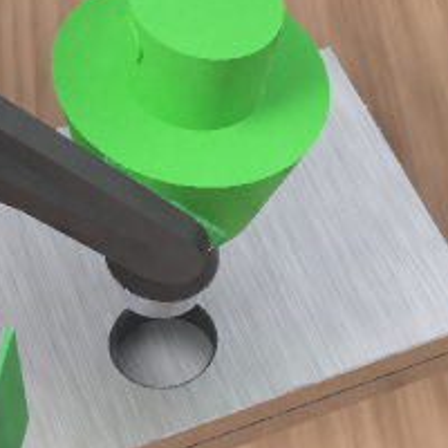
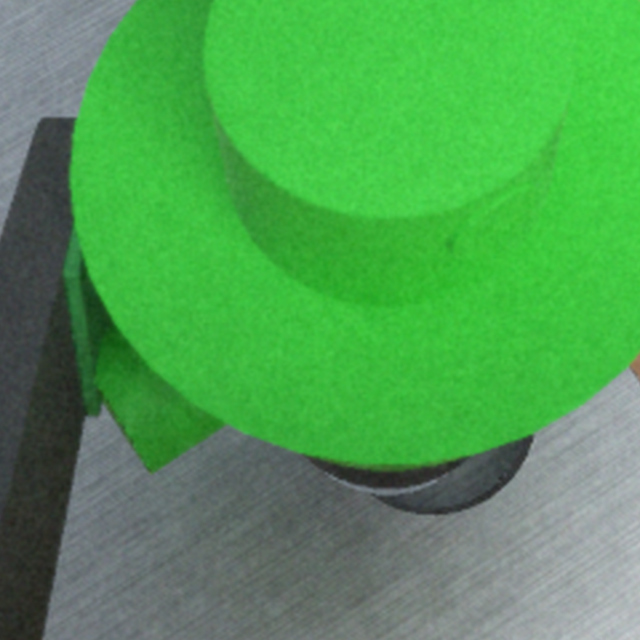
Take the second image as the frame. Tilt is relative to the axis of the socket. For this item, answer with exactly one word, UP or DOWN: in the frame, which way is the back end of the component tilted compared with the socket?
UP
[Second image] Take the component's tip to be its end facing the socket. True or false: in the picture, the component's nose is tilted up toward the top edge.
False
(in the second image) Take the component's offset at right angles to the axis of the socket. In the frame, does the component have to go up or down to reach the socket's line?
It has to go up in the frame.
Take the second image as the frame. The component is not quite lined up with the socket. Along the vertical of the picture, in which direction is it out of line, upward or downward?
Downward
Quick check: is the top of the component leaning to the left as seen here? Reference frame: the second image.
Yes.
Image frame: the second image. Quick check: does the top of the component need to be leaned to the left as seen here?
No.
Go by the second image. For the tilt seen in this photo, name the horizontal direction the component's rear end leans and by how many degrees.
Left, 2°
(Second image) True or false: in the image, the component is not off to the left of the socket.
False
